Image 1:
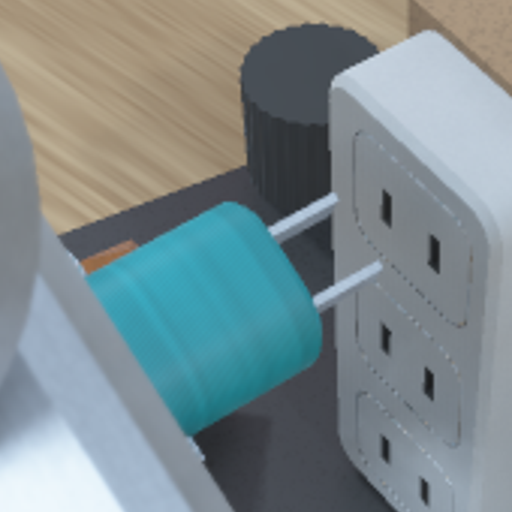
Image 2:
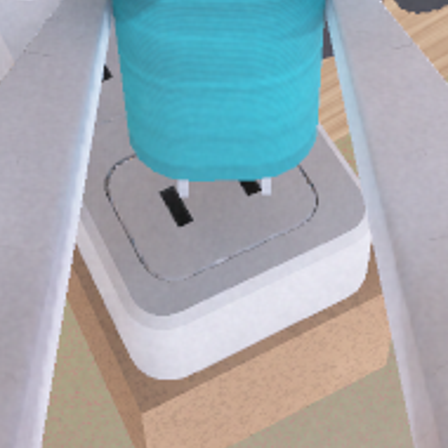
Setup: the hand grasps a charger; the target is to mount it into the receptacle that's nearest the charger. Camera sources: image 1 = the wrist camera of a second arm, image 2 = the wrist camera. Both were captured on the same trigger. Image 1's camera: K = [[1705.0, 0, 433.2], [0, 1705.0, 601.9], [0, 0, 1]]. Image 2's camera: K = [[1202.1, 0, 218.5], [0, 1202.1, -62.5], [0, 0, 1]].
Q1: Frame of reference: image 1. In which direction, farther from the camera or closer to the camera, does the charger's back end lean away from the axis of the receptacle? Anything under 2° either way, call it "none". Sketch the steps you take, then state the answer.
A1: If it were straight, the charger would be seen about 66° from end-on
It's seen about 67° from end-on
Its back end leans 67 - 66 = 1° farther from the camera, so its tip points closer to the camera
=> none

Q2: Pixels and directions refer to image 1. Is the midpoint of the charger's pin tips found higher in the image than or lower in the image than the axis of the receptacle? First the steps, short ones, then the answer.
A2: Tip at (355, 236), receptacle at (410, 231)
Gap along the axis ≈ 11.2 mm
Pushed straight in, it lands at (411, 206)
Its miss has a component of 21.2 px up in the image
Scale that way ≈ 6.28 px/mm
Offset = 21.2 / 6.28 = 3.4 mm
=> Higher

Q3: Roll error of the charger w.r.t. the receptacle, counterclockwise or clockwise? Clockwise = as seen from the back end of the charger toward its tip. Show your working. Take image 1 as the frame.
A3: Across its tip, its midline runs from (330, 199) to (379, 274)
Matched to the receptacle, that would run from (328, 210) to (382, 263)
So it's rolled about 26° clockwise
=> Clockwise

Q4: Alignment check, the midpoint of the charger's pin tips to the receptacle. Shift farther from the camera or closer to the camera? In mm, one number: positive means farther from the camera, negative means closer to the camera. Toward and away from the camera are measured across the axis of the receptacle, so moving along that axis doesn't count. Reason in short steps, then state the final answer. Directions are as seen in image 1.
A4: Image 1: tip at (355, 236), receptacle at (410, 231)
Image 2: tip at (224, 179), receptacle at (210, 190)
Let g be the gap along the axis, d the offset away from image 1's camera, and s the offset downward in image 1
s ≈ -3.4 mm
In image 1 it looks 8.1 mm out along the axis: 0.9 g + 0.43 d = 8.1
In image 2 it looks 1.6 mm out along the axis: 0.54 g + 0.82 d + 0.18 s = 1.6
Solving: g = 11.3 mm, d = -4.7 mm
=> 4.7
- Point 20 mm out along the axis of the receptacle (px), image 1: (311, 285)
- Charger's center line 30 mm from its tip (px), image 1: (198, 324)
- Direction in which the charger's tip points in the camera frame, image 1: [0.79, -0.52, 0.33]
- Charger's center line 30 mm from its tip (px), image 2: (220, 57)
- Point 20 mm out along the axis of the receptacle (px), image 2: (207, 119)
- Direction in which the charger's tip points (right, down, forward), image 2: [0.02, 0.71, 0.71]
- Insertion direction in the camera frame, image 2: [0.02, 0.70, 0.71]
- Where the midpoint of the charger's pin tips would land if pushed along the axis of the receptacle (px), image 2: (225, 218)
